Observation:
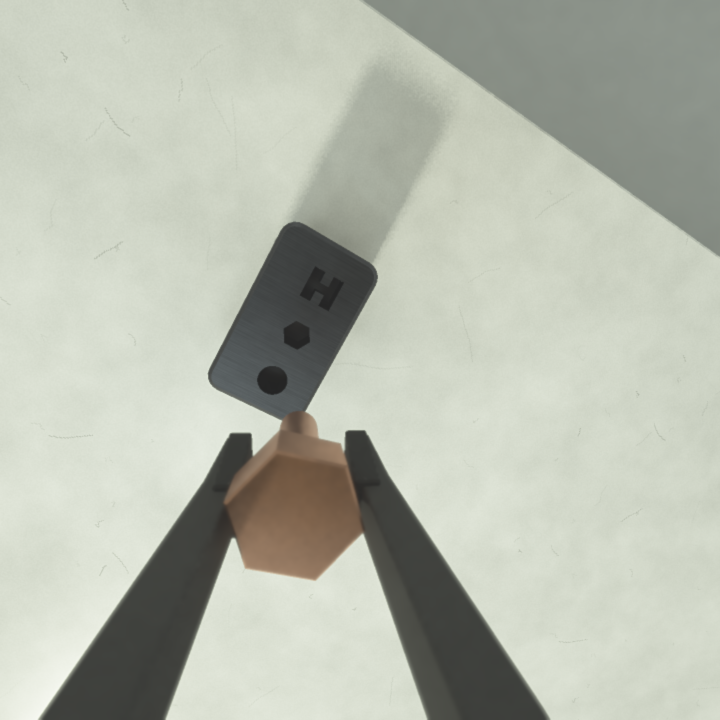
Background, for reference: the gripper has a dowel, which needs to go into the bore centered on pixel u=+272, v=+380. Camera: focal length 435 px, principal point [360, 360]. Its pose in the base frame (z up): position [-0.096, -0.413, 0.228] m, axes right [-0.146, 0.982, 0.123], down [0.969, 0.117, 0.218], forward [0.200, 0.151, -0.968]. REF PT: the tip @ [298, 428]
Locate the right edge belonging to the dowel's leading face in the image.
[315, 430]

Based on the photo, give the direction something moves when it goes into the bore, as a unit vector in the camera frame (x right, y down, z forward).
[-0.12, -0.22, 0.97]

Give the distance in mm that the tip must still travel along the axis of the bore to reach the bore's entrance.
53.6 mm

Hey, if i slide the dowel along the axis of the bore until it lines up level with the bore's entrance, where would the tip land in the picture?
[300, 382]

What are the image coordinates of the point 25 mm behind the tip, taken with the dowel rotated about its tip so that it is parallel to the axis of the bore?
[297, 464]

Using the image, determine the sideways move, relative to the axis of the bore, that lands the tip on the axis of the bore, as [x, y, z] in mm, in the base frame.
[0.2, -11.9, 0.0]

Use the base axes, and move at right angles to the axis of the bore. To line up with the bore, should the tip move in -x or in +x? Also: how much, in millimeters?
0.2 mm +x

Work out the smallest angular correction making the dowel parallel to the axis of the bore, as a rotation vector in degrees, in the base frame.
[0, 6, 0]

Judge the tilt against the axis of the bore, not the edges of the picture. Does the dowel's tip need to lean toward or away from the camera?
It needs to lean toward the camera.

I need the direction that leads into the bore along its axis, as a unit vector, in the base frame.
[0.00, 0.00, -1.00]
